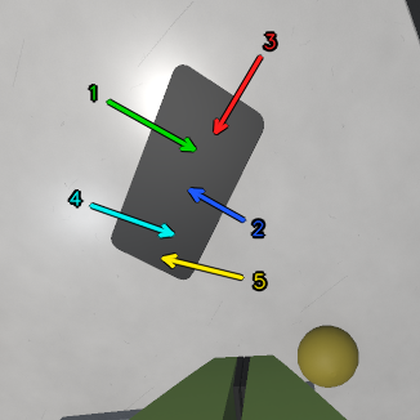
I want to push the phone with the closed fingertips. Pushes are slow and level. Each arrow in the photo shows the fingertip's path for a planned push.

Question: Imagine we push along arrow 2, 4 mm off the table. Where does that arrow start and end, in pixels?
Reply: From (243, 220) to (191, 190)

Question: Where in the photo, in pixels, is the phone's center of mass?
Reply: (184, 185)

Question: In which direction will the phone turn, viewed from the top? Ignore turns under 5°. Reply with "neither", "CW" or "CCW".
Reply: neither
